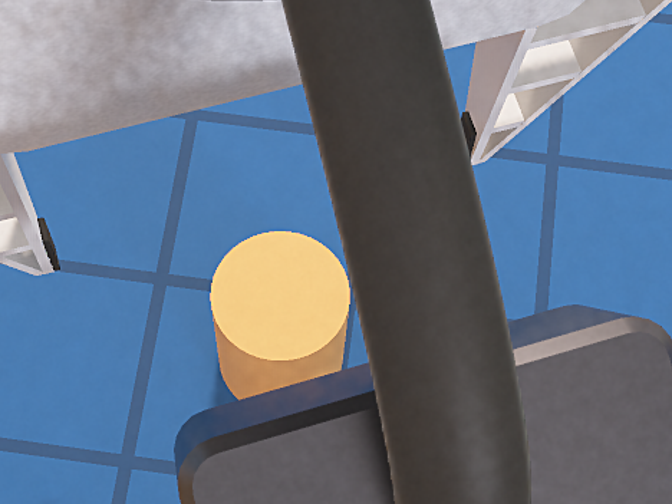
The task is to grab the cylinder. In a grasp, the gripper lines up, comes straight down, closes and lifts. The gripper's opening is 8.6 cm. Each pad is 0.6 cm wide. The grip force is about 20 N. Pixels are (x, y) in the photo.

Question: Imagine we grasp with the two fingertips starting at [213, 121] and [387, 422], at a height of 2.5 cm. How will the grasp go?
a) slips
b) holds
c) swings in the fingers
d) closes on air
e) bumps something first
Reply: a
